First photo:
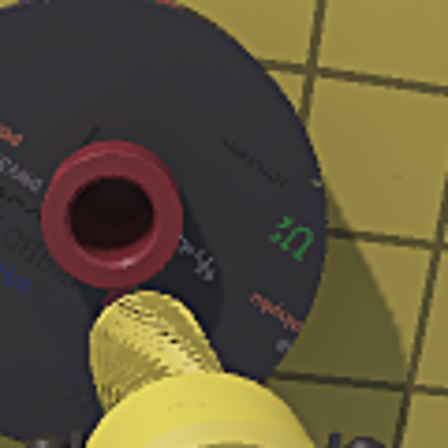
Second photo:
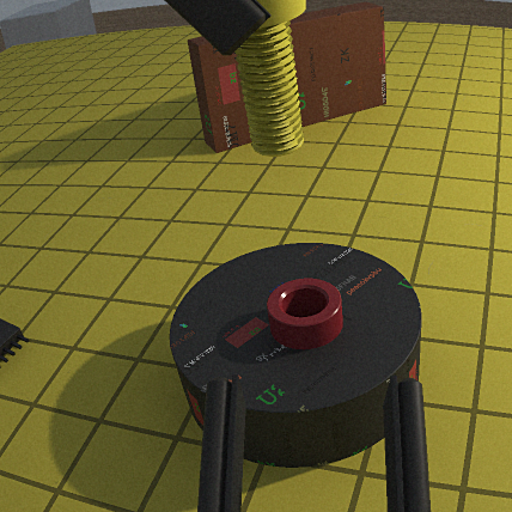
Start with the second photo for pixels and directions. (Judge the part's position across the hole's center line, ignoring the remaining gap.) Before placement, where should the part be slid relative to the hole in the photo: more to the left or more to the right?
It should be slid more to the right.
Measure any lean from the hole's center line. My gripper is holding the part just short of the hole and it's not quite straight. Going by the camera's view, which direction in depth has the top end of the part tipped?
Toward the camera
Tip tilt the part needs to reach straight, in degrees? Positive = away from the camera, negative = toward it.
-7°
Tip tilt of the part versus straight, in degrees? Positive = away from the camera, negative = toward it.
+7°
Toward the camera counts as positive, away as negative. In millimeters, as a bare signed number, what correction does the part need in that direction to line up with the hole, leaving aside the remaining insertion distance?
-5.6
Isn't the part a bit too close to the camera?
Yes
